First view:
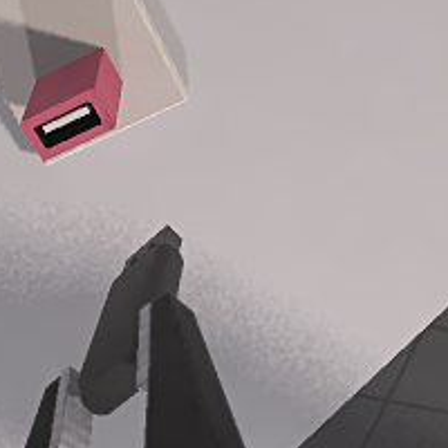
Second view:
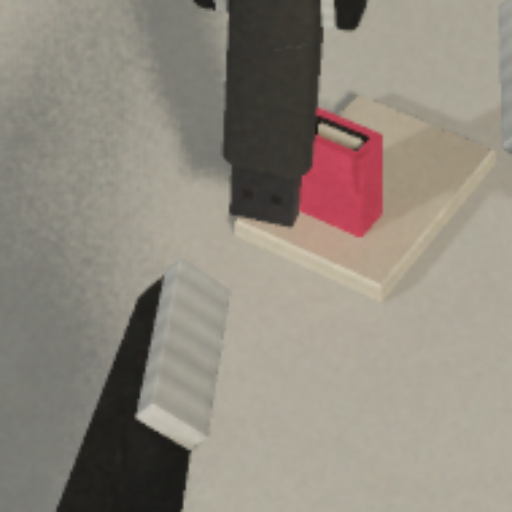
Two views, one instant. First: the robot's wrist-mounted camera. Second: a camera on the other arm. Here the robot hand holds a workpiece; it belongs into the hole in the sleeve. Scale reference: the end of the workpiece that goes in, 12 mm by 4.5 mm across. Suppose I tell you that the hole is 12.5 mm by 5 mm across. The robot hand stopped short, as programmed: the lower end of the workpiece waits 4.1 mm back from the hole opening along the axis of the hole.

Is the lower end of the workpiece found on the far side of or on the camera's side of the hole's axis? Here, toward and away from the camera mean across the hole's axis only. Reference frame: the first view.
far side
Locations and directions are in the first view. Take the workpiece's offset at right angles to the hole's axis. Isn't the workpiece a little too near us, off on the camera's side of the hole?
No
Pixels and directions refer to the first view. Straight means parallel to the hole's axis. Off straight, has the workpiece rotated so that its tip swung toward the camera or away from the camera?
Away from the camera
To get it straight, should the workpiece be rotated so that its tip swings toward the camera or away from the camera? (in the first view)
Toward the camera
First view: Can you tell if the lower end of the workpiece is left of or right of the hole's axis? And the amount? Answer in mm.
right, 20.2 mm
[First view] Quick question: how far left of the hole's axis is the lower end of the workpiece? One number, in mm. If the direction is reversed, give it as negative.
-20.2
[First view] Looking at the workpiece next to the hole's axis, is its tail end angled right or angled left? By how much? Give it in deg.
left, 6 degrees
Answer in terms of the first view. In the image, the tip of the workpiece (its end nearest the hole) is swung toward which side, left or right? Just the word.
right
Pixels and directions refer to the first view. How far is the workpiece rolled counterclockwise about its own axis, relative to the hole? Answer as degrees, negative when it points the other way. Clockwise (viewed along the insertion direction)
+18
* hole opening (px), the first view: [67, 125]
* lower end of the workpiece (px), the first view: [154, 250]
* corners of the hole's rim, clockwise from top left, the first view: [32, 127], [90, 100], [103, 123], [46, 150]
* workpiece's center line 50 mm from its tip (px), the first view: [117, 379]
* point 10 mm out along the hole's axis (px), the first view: [61, 149]
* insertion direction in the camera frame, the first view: [-0.01, -0.61, 0.79]
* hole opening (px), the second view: [337, 133]
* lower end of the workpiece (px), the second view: [264, 215]
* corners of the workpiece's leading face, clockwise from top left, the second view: [236, 201], [299, 214], [292, 229], [228, 215]
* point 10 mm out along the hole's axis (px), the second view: [336, 94]
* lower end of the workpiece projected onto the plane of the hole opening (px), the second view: [265, 230]
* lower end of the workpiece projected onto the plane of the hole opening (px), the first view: [154, 239]
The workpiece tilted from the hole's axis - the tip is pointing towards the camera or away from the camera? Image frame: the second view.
towards
